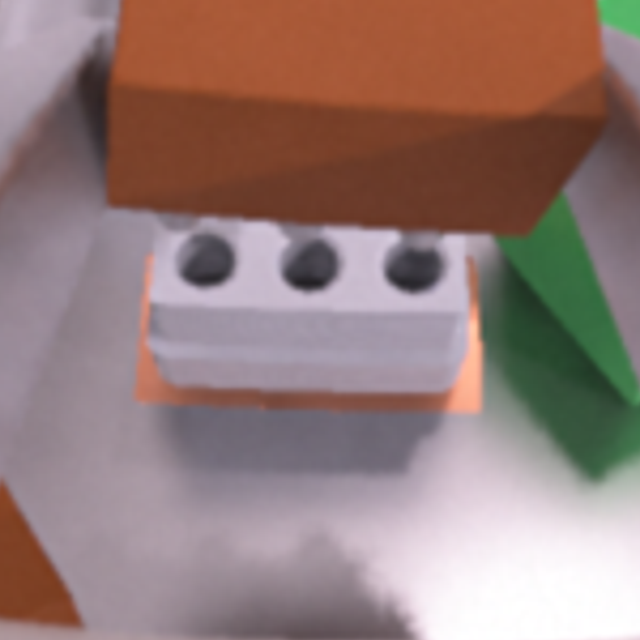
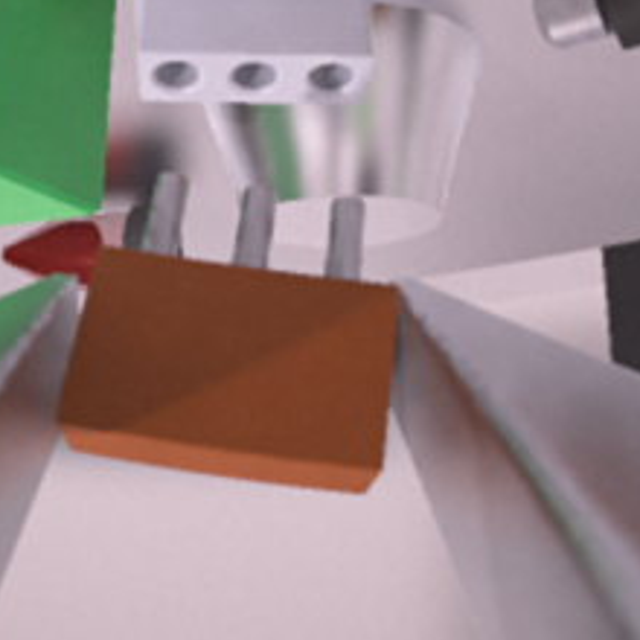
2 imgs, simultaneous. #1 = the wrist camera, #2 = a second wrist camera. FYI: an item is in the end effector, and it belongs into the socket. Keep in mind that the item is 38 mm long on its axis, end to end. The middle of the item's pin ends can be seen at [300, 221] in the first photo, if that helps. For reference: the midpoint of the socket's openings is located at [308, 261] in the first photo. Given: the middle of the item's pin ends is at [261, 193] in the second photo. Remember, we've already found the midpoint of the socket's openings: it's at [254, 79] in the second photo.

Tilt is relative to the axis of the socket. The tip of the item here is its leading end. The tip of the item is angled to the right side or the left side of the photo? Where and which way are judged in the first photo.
It is angled to the left side.
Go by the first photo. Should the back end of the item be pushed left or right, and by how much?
Left, 8.1°
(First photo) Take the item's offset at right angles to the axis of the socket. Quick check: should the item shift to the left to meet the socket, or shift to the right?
It should shift to the right.
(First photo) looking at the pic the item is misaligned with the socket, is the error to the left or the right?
to the left
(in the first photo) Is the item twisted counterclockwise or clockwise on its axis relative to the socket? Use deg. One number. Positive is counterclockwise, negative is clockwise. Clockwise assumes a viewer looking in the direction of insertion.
0.4
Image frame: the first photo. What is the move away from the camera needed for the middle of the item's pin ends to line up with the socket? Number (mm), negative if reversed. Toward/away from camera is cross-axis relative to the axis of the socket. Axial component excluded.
5
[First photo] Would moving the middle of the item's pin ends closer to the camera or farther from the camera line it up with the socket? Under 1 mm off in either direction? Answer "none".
farther
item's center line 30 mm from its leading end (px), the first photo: [350, 79]
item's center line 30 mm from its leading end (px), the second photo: [226, 402]
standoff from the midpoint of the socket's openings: 23 mm
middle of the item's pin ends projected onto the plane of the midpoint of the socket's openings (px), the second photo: [259, 60]
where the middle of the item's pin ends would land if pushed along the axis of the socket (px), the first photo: [302, 298]
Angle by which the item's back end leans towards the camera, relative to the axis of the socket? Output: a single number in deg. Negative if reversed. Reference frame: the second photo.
0.5
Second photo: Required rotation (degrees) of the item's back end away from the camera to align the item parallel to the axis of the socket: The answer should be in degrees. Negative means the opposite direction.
0.5
